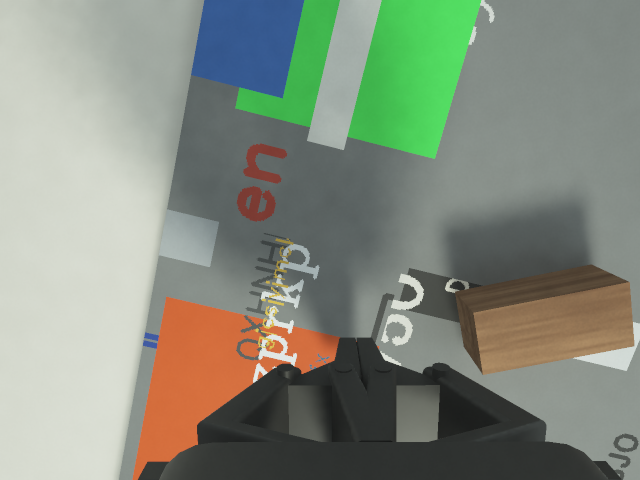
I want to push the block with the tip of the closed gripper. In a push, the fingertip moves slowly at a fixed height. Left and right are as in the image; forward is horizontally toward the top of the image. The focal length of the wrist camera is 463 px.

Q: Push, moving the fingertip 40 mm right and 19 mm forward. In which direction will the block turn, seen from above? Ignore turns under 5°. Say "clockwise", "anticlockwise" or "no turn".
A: clockwise
